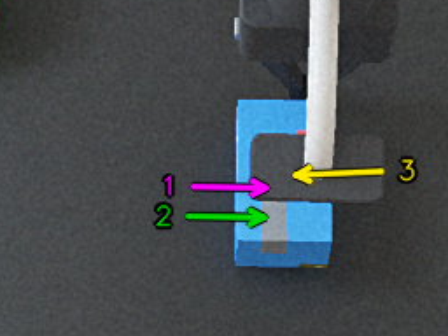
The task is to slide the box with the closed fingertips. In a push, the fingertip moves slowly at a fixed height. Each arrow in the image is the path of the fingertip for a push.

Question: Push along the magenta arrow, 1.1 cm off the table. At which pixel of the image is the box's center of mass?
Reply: (282, 183)

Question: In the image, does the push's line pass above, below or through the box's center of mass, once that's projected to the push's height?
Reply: Through it

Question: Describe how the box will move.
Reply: It slides along with almost no turn.
